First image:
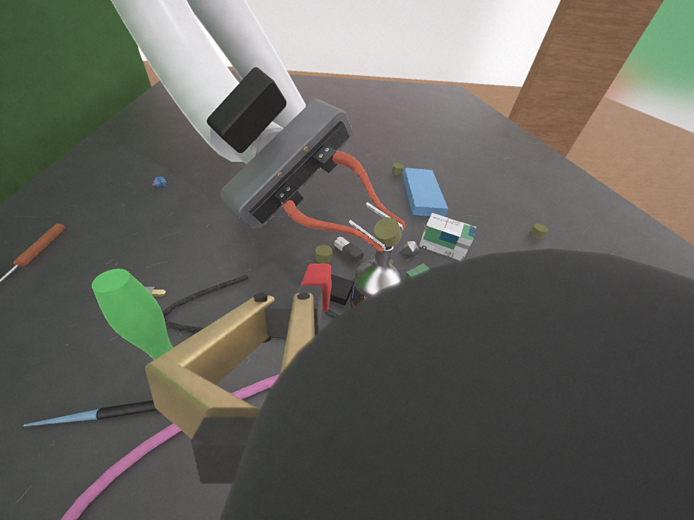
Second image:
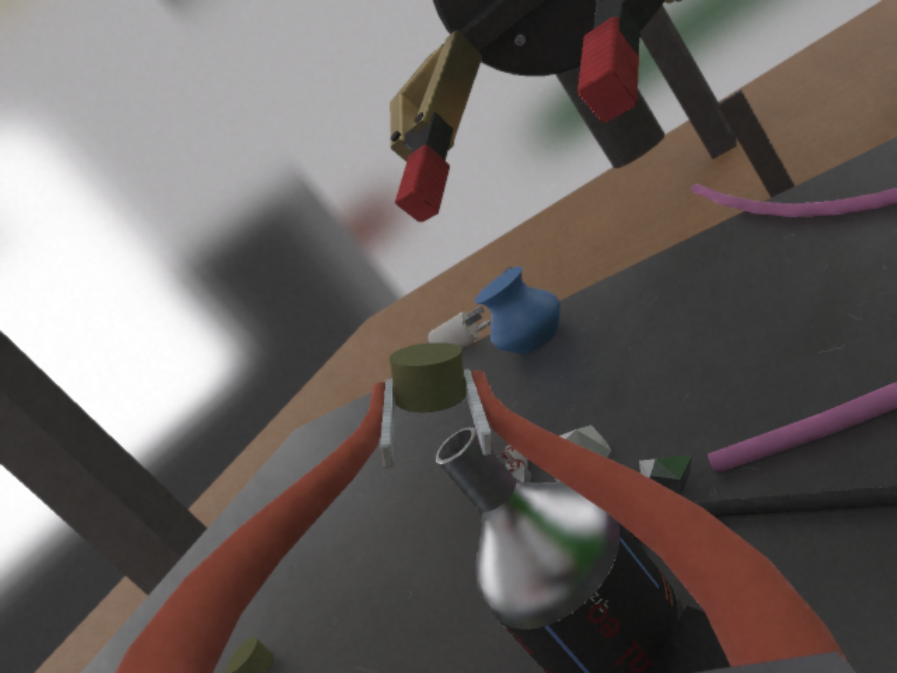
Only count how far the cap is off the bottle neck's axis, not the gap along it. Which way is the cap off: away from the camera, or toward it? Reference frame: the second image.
away

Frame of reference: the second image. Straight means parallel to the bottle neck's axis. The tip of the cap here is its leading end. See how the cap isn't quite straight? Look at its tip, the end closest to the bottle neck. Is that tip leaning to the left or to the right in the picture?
Left

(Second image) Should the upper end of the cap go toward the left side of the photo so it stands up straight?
Yes

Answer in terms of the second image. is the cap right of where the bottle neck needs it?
yes
